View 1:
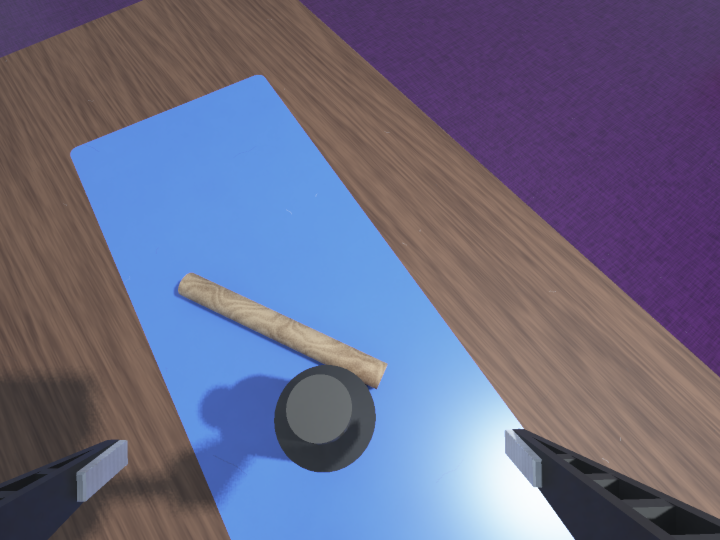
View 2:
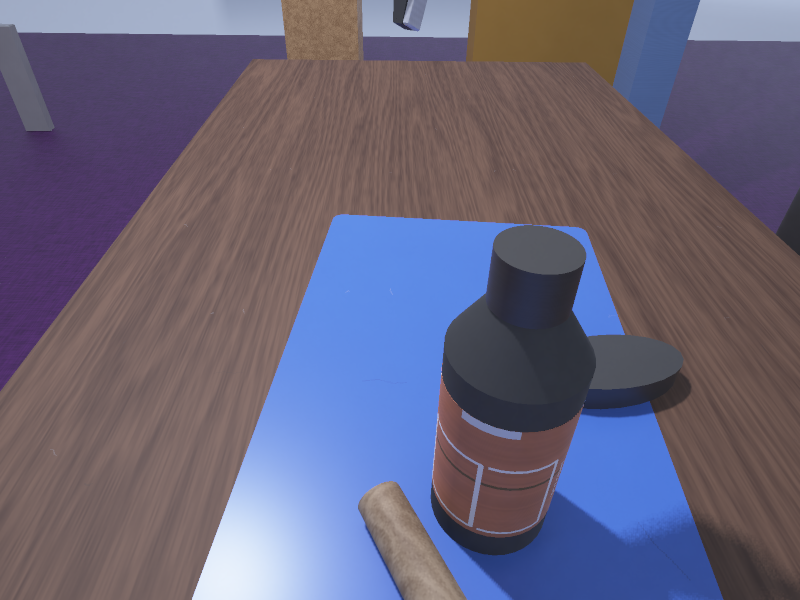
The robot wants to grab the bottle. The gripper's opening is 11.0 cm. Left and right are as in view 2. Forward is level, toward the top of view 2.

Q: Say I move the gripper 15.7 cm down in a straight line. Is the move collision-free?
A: Yes
